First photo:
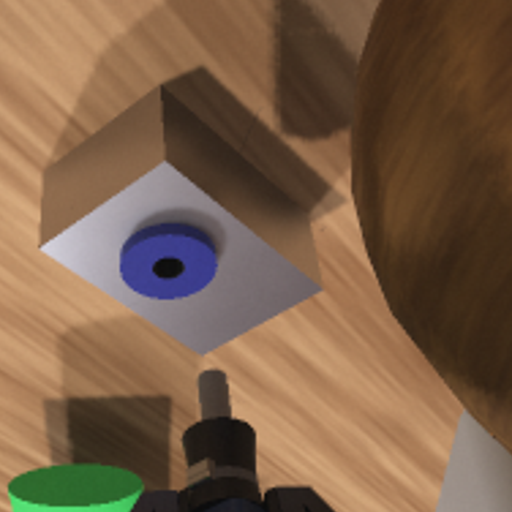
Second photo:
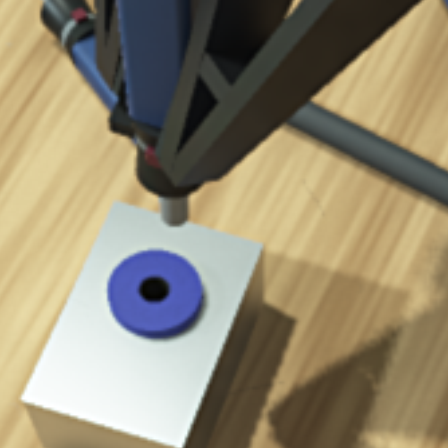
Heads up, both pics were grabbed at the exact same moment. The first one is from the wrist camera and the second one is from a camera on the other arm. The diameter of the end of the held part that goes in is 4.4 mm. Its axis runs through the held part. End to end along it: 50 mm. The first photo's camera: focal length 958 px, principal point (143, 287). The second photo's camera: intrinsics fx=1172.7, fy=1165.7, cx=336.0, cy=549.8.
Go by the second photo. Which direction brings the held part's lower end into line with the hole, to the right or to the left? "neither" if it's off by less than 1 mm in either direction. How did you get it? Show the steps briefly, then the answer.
Leading end at (174, 215), hole at (154, 289)
Gap along the axis ≈ 24.8 mm
Pushed straight in, it lands at (186, 304)
Its miss has a component of 29.6 px to the right
Scale that way ≈ 5.89 px/mm
Offset = 29.6 / 5.89 = 5.0 mm
So: Left
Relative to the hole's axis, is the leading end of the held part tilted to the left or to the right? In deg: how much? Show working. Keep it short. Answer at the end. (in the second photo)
Leading end at (174, 215)
30 mm back along its center line: (165, 68)
If it were straight, that would be at (155, 70)
The difference has a component of 9.9 px to the right
At about 7.92 px/mm, that's 9.9 / 7.92 = 1.2 mm
Its rear end leans asin(1.2 / 30) = 2° that way, so its leading end points to the left
So: 2 degrees left
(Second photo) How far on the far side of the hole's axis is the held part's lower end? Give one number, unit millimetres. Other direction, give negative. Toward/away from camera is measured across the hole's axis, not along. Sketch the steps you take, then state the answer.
The second photo: leading end at (174, 215), hole at (154, 289)
The first photo: leading end at (212, 377), hole at (168, 268)
Let g be the gap along the axis, d the offset away from the second photo's camera, and s the offset to the right in the second photo
s ≈ 5.0 mm
In the second photo it looks 10.4 mm out along the axis: 0.55 g + 0.84 d - 0.02 s = 10.4
In the first photo it looks 16.5 mm out along the axis: 0.75 g - 0.26 d - 0.61 s = 16.5
Solving: g = 24.8 mm, d = -3.7 mm
So: -3.7
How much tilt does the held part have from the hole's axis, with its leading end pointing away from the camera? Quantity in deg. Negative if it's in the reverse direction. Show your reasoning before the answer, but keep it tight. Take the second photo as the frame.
If it were straight, the held part would be seen about 36° from end-on
It's seen about 37° from end-on
Its rear end leans 37 - 36 = 1° further from the camera, so its leading end points nearer to the camera
So: -1
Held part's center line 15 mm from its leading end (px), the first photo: (221, 465)
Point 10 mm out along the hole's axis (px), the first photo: (171, 315)
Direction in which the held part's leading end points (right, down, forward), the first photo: [-0.04, -0.73, 0.68]
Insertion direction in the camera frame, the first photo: [-0.03, -0.76, 0.65]
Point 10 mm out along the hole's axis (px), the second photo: (148, 255)
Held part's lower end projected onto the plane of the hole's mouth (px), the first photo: (200, 253)
